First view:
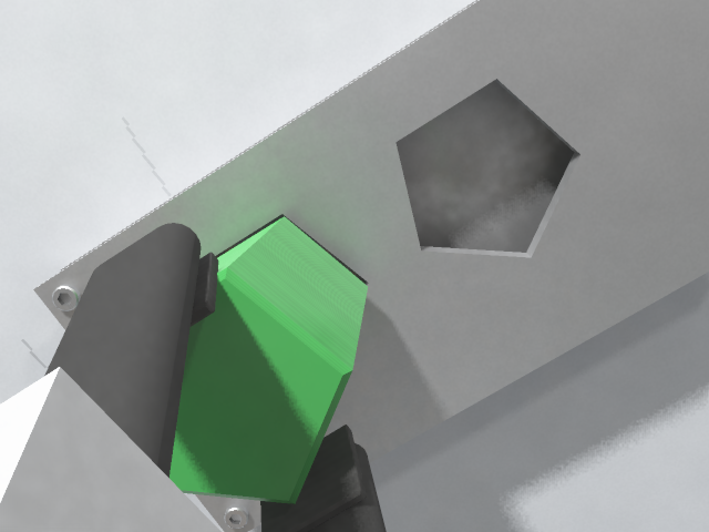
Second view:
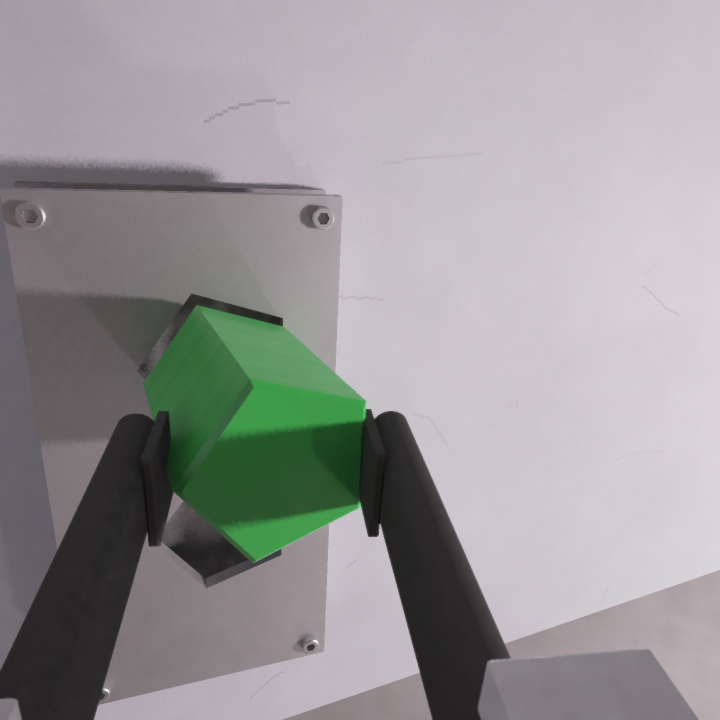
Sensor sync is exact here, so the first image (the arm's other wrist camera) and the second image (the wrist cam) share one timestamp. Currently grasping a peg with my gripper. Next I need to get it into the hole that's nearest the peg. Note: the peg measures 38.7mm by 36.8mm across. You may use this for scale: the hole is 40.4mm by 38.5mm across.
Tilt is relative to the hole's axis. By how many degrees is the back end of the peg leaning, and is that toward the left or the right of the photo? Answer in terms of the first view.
5°, toward the left.

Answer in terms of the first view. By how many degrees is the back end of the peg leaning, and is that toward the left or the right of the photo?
5°, toward the left.

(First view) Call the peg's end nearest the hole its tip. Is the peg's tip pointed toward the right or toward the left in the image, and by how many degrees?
Toward the right, 5°

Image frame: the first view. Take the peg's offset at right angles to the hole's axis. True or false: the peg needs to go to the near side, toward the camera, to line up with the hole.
False

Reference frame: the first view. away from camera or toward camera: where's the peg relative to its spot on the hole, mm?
toward camera, 1.1 mm

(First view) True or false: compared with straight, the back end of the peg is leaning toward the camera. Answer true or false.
true

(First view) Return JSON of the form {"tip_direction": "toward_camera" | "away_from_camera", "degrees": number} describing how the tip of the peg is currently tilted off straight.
{"tip_direction": "away_from_camera", "degrees": 2}
